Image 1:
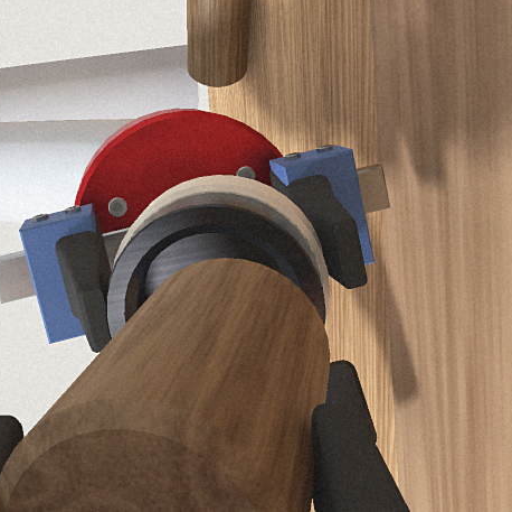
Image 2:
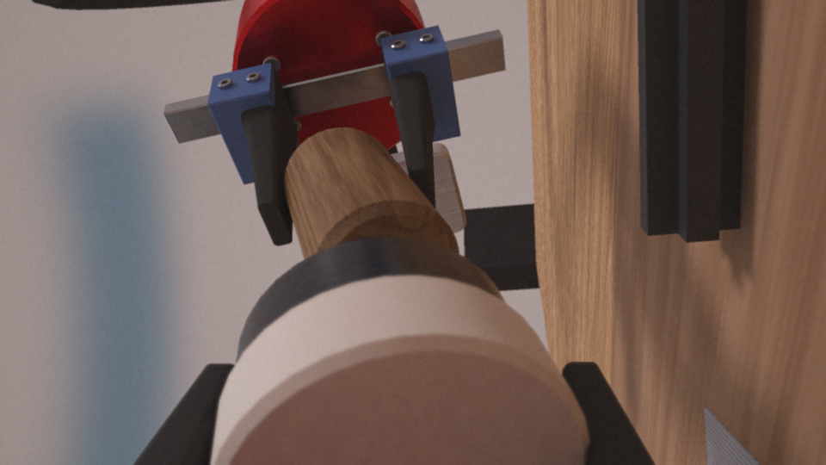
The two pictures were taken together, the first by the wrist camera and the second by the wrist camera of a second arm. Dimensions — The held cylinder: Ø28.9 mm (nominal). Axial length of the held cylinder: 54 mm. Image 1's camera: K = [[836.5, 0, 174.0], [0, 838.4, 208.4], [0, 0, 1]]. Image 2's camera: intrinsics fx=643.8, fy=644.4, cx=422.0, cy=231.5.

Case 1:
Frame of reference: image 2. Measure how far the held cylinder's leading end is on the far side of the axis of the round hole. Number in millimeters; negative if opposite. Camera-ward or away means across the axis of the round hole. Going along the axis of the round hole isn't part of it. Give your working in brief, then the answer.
Image 2: leading end at (390, 275), round hole at (379, 358)
Image 1: leading end at (232, 348), round hole at (213, 313)
Let g be the gap along the axis, d the offset away from image 2's camera, and s the offset to the right in image 2
s ≈ 5.1 mm
In image 2 it looks 14.4 mm out along the axis: 0.61 g - 0.79 d + 0.03 s = 14.4
In image 1 it looks 4.4 mm out along the axis: 0.32 g - 0.91 d - 0.27 s = 4.4
Solving: g = 27.8 mm, d = 3.4 mm
So: 3.4
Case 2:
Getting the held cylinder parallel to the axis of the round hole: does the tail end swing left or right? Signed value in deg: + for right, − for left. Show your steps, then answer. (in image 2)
Leading end at (390, 275)
50 mm back along its center line: (342, 185)
If it were straight, that would be at (362, 178)
The difference has a component of 21.2 px left
At about 3.94 px/mm, that's 21.2 / 3.94 = 5.4 mm
Its tail end leans asin(5.4 / 50) = 6° that way, so its leading end points right
So: 6
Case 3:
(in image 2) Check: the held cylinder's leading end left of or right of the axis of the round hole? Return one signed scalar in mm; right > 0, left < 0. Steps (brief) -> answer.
Leading end at (390, 275), round hole at (379, 358)
Gap along the axis ≈ 27.1 mm
Pushed straight in, it lands at (416, 365)
Its miss has a component of 34.7 px right
Scale that way ≈ 6.77 px/mm
Offset = 34.7 / 6.77 = 5.1 mm
So: 5.1
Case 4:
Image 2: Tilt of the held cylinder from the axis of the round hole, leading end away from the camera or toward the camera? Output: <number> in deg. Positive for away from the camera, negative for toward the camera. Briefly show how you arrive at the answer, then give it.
Leading end at (390, 275)
50 mm back along its center line: (342, 185)
If it were straight, that would be at (362, 178)
The difference has a component of 1.1 px away from the camera
At about 3.66 px/mm, that's 1.1 / 3.66 = 0.3 mm
Its tail end leans asin(0.3 / 50) = 0° that way
So: 0
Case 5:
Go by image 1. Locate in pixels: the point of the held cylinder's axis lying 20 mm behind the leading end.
(207, 403)
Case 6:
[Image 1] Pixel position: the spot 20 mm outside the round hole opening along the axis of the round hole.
(204, 352)
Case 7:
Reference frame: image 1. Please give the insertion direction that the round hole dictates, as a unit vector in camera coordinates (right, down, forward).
[0.12, -0.19, 0.97]
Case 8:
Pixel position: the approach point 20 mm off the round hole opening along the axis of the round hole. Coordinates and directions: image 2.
(364, 288)
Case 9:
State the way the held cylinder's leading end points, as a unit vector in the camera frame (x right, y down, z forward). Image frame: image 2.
[0.29, 0.40, -0.87]
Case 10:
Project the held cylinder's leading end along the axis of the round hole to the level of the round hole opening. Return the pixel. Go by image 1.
(240, 296)
